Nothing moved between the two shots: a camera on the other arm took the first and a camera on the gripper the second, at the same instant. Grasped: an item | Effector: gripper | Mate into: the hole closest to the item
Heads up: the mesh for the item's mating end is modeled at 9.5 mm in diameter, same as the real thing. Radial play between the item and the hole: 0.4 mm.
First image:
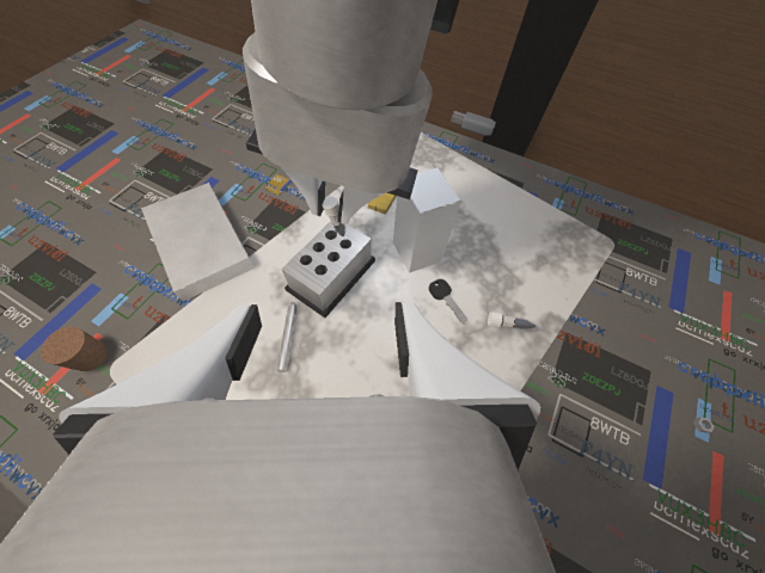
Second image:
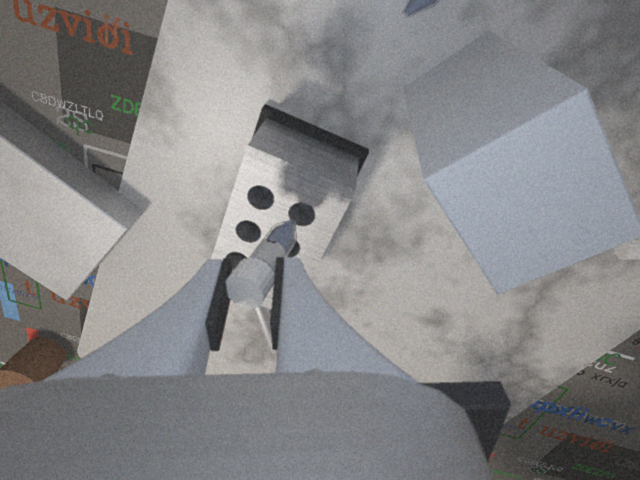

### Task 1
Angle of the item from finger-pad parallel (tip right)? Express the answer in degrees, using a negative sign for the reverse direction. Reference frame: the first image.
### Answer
19.3

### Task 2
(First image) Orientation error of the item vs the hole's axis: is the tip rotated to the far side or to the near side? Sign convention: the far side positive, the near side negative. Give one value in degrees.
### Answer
-3.3

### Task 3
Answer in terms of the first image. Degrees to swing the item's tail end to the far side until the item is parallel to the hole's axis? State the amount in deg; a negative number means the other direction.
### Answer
-3.3

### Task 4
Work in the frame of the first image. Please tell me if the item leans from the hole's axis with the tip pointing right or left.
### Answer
right

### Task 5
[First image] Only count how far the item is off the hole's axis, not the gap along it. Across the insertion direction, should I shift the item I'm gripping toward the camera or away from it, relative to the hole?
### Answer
I should shift it toward the camera.

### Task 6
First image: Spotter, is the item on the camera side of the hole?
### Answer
No
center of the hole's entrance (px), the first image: (345, 243)
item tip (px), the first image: (343, 236)
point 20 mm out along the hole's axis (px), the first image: (344, 229)
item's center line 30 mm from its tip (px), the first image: (333, 211)
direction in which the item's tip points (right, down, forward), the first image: [0.17, 0.50, 0.85]
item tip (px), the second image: (292, 222)
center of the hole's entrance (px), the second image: (301, 214)
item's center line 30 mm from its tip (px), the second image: (257, 273)
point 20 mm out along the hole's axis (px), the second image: (292, 244)
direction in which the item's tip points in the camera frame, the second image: [0.30, -0.54, 0.79]
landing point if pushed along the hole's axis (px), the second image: (296, 210)
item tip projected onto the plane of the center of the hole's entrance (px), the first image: (344, 242)
